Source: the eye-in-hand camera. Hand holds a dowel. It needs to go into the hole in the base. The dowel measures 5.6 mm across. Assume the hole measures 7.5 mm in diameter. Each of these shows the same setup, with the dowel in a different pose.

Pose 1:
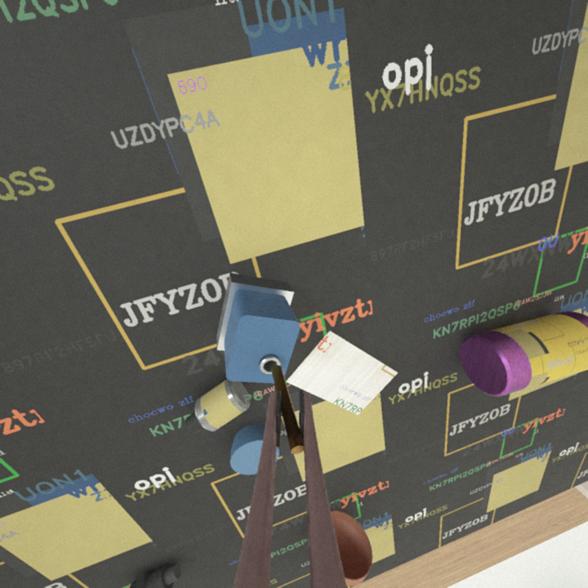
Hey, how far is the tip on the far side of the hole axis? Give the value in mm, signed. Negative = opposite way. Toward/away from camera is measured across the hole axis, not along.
-2.9
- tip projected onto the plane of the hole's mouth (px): [273, 360]
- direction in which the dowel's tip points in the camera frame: [-0.24, -0.53, 0.82]

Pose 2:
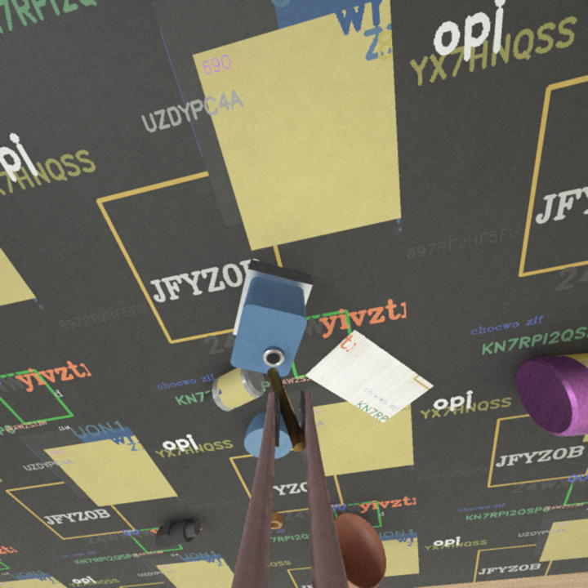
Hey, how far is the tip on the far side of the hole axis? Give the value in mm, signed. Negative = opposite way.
4.1
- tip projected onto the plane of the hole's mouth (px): [272, 364]
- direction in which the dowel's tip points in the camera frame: [-0.31, -0.46, 0.83]

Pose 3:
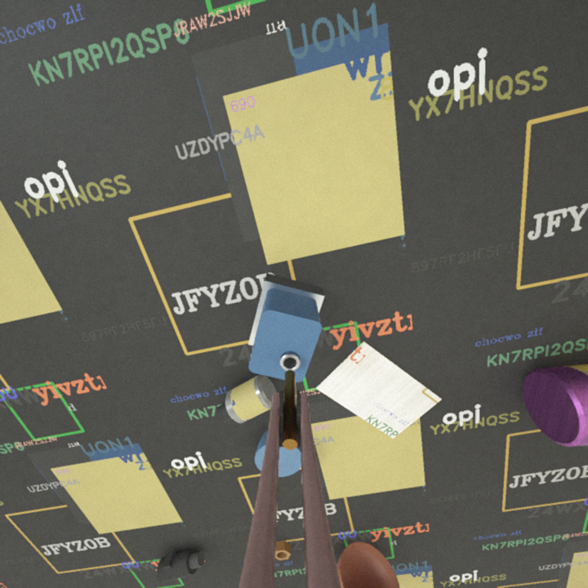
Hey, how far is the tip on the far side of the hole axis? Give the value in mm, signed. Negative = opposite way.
0.0
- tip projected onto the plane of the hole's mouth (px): [290, 363]
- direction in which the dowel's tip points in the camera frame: [0.00, -0.37, 0.93]
